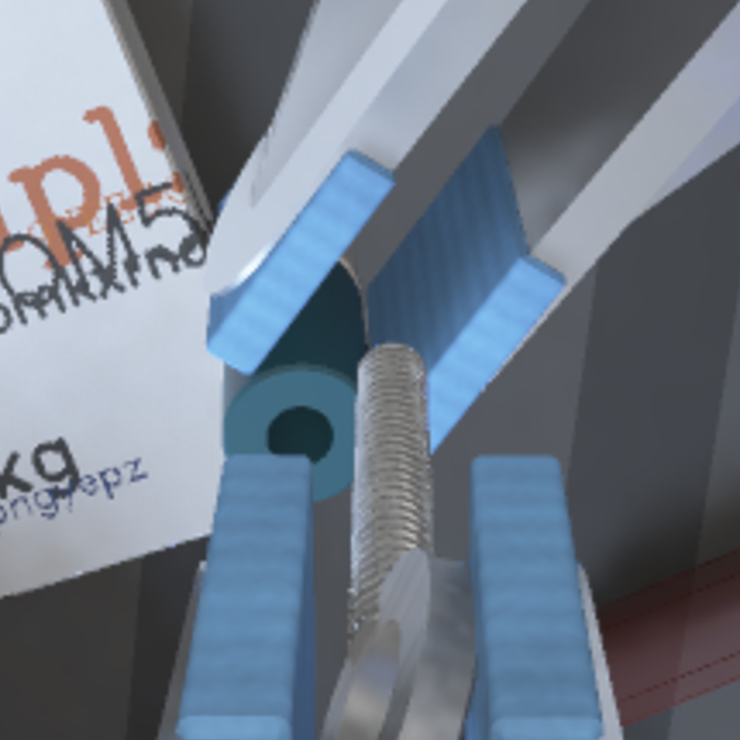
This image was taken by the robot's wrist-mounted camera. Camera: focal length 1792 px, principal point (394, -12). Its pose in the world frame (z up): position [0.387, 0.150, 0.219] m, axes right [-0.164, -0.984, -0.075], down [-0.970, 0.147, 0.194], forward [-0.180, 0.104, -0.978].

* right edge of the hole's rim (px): (333, 433)
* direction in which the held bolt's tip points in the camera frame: [0.00, -0.27, 0.96]
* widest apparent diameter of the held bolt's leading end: 68 px
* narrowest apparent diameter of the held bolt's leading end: 60 px
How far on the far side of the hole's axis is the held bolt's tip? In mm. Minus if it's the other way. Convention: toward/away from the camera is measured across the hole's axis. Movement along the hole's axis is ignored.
-14
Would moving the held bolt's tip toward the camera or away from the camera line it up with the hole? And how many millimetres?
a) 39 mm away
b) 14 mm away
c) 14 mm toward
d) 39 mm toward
b
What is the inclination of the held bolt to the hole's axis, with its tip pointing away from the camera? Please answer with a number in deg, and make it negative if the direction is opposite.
1
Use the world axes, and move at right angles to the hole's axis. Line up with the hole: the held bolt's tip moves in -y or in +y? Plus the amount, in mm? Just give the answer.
+y, 9 mm
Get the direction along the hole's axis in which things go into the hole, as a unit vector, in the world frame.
[0.11, 0.13, -0.98]
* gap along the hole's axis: 16 mm
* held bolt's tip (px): (392, 371)
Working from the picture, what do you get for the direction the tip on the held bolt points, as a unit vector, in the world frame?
[0.09, 0.06, -0.99]
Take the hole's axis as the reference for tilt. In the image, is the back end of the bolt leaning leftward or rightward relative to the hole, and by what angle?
Leftward, 4°
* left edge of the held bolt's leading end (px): (359, 374)
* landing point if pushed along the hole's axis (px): (377, 274)
